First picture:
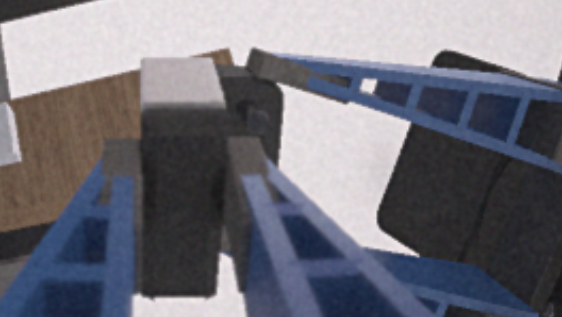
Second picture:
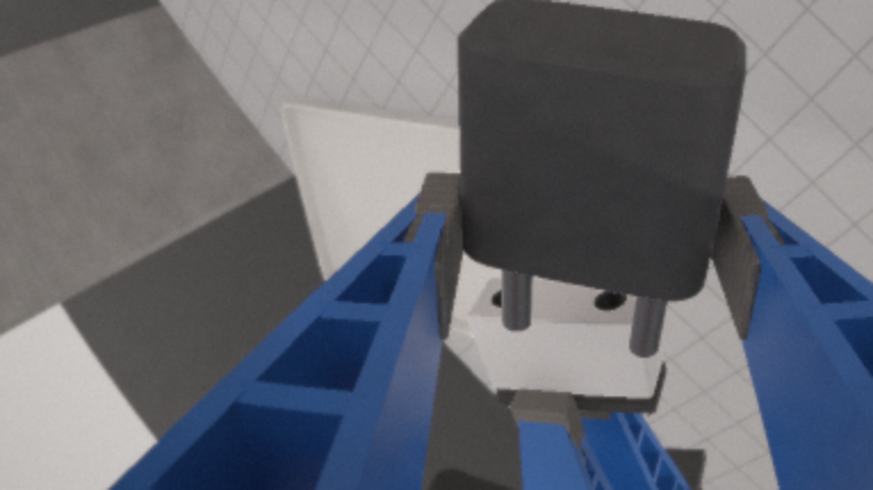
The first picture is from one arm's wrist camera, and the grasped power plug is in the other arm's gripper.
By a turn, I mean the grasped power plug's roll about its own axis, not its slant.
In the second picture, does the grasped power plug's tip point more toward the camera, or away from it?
away
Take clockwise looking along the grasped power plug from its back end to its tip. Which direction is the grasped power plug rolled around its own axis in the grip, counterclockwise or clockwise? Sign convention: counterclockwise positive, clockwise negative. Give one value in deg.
-15
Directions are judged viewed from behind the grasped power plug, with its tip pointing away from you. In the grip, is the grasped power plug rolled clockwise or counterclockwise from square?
clockwise
